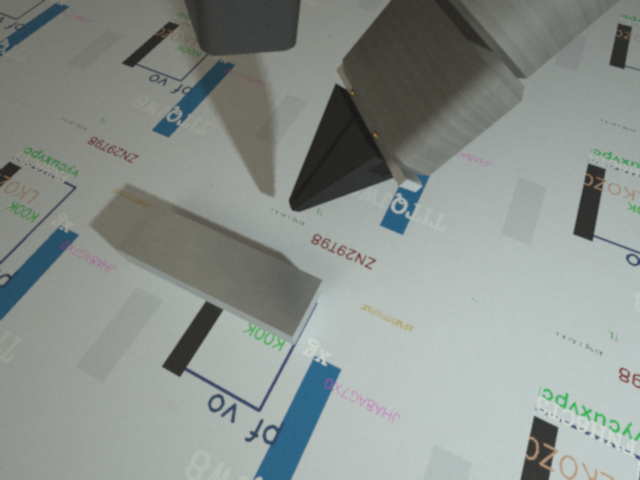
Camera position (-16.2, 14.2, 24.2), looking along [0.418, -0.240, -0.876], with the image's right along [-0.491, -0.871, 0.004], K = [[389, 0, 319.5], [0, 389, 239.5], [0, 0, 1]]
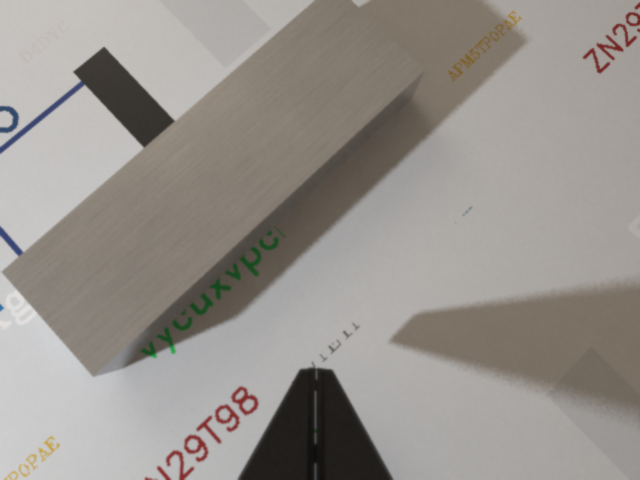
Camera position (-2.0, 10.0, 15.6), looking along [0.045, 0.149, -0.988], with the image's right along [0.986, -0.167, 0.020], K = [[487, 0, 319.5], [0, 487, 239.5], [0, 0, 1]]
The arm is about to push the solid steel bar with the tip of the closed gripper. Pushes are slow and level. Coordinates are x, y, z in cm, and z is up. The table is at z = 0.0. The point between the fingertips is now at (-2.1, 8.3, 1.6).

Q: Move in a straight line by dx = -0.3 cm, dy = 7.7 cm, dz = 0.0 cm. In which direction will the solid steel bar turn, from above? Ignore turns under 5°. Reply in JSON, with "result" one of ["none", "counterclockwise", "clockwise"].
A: {"result": "counterclockwise"}
